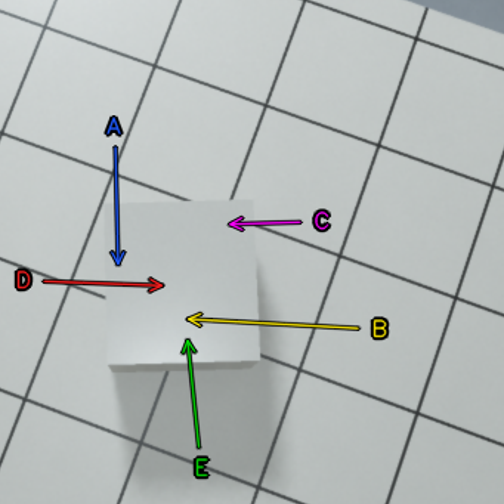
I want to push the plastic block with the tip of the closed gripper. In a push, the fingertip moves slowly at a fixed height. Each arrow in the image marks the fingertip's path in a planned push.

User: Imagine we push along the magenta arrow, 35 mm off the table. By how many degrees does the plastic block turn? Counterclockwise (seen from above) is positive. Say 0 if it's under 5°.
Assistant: 17
